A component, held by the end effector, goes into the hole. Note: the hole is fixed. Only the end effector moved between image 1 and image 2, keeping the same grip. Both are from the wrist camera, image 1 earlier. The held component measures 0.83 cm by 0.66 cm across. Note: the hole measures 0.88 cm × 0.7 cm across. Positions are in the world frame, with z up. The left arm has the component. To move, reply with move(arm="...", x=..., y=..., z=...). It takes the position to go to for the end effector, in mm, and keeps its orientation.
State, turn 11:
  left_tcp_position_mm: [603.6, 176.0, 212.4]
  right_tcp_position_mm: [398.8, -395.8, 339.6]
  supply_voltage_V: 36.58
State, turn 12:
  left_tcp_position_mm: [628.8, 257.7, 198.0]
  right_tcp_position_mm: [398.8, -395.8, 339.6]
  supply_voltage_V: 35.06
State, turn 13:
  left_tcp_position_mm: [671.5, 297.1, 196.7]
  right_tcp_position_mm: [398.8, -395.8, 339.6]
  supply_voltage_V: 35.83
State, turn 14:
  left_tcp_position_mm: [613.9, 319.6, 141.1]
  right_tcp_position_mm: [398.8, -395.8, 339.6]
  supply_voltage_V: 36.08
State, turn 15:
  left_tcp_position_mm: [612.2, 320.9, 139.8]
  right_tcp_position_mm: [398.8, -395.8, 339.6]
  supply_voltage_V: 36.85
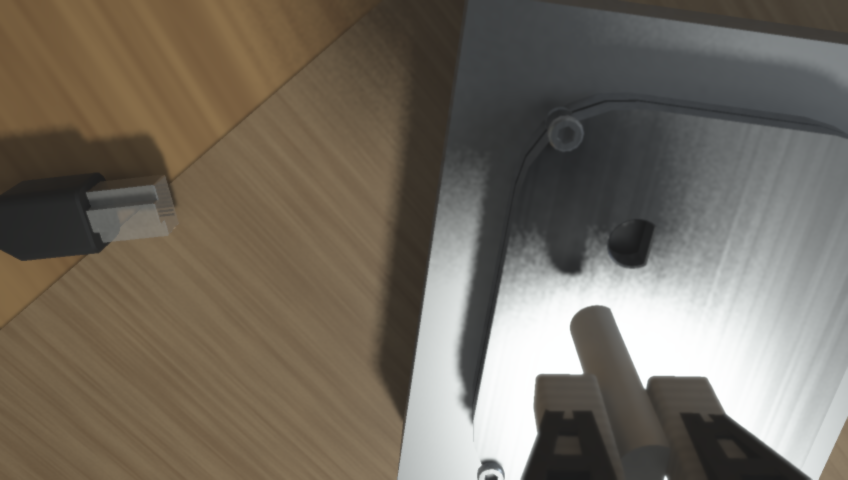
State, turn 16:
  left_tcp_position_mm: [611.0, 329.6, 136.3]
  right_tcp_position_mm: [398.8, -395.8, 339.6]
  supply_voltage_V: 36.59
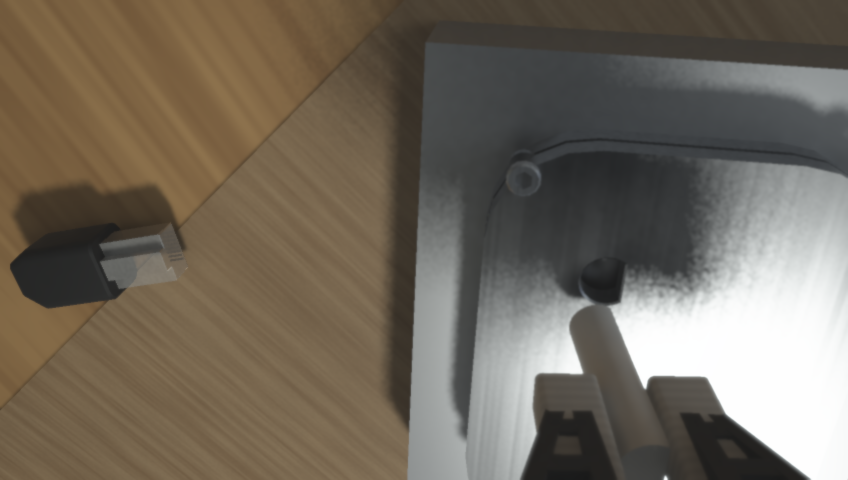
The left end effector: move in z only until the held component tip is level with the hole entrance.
move(arm="left", x=611.0, y=329.6, z=129.7)
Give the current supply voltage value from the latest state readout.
36.59 V
